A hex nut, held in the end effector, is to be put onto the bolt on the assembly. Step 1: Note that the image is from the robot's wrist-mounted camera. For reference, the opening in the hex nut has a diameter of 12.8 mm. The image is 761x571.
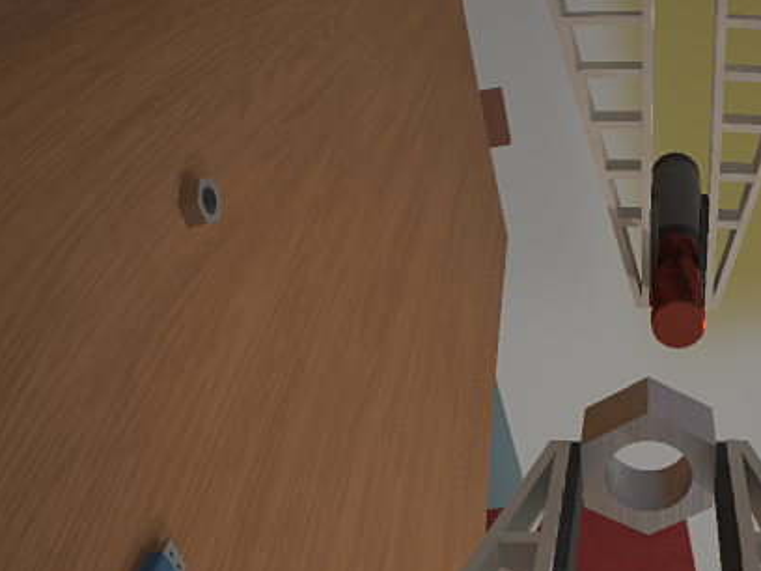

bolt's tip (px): (678, 325)
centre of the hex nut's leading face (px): (648, 437)
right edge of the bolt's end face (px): (705, 326)
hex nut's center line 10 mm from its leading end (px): (648, 476)
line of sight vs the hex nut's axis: 35 degrees
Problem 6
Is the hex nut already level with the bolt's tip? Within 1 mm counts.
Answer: no
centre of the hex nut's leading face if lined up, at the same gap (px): (680, 468)
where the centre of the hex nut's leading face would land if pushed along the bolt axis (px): (654, 300)
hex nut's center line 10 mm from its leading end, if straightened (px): (647, 477)
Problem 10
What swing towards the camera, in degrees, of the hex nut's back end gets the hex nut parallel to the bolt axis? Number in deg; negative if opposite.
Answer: -1
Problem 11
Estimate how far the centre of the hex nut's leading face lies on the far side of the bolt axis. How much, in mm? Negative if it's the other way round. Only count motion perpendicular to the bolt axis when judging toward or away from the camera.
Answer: -6
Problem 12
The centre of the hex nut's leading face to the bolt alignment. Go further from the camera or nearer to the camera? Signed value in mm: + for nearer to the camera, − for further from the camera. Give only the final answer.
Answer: -6
